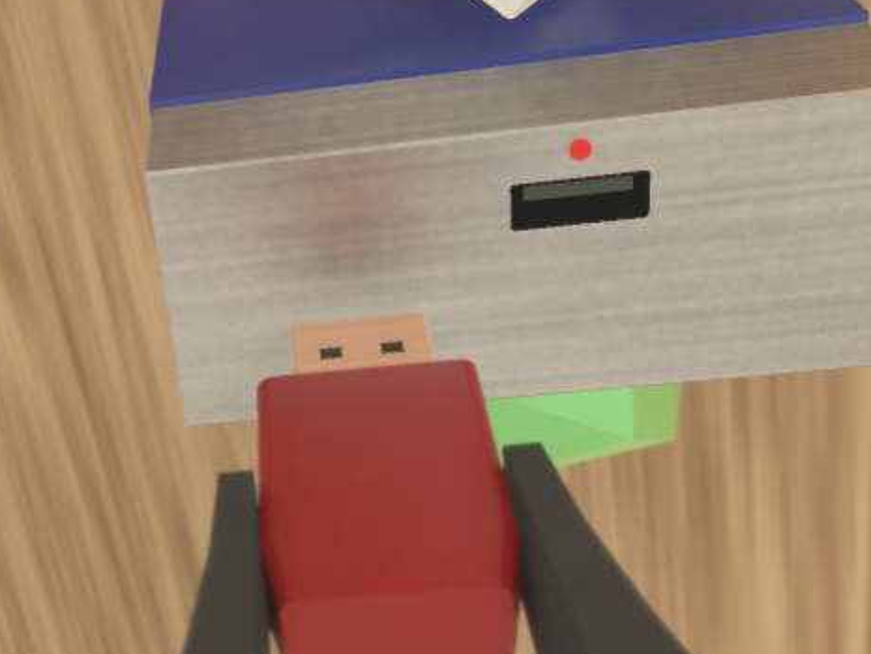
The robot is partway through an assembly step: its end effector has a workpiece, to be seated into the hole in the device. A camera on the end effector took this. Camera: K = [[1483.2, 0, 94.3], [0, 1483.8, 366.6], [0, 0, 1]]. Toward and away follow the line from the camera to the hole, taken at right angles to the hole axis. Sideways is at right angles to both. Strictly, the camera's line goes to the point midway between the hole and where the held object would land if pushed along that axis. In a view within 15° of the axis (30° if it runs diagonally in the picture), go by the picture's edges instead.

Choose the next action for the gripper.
Shift the workpiece 22 mm to the right and 4 mm nearer to the camera. Then guide it straight in.

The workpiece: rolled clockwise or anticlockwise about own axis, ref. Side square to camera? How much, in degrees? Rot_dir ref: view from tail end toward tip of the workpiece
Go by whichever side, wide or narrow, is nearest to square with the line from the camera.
2 degrees clockwise

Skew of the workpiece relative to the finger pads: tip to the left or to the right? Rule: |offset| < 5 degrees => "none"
none

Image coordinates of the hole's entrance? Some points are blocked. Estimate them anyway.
(579, 201)

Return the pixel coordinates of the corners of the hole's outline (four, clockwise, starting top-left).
(509, 185), (650, 169), (649, 217), (510, 231)

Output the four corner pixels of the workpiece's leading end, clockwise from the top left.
(290, 324), (424, 311), (427, 353), (295, 365)

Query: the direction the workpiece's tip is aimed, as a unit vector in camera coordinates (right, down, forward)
[0.08, -0.53, 0.84]

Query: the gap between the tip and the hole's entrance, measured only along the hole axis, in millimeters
8

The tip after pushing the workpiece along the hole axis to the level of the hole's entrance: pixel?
(353, 297)

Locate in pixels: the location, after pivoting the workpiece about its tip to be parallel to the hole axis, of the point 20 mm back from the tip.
(375, 467)

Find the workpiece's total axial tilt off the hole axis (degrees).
0
